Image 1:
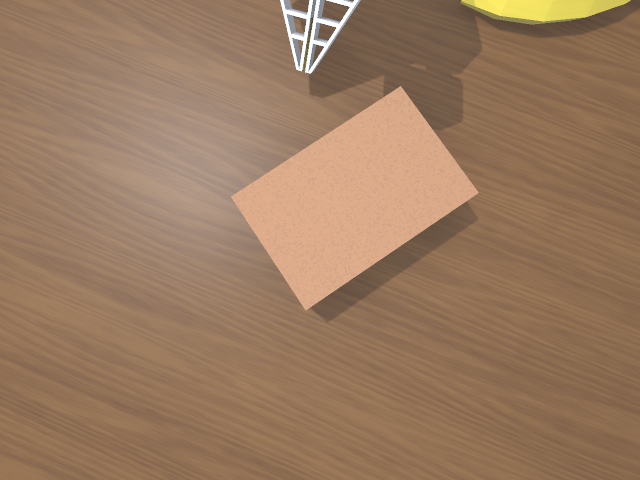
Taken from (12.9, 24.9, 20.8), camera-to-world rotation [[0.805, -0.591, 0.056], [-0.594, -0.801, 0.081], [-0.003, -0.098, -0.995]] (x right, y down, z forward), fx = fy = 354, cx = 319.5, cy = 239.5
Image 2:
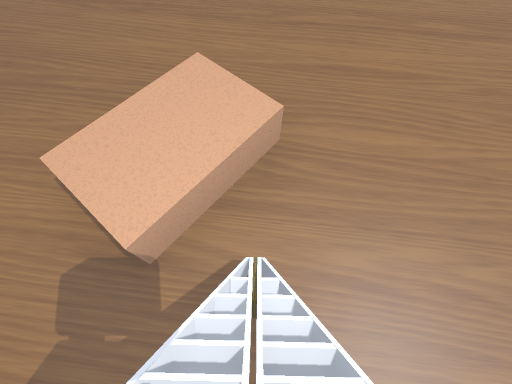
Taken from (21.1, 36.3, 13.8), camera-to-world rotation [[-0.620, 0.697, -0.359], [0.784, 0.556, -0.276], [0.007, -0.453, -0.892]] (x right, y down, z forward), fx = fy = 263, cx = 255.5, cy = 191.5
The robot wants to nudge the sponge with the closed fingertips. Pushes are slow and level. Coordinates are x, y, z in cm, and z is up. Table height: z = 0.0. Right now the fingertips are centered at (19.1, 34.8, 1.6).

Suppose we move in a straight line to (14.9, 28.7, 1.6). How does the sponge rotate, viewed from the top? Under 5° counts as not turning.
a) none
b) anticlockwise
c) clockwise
b
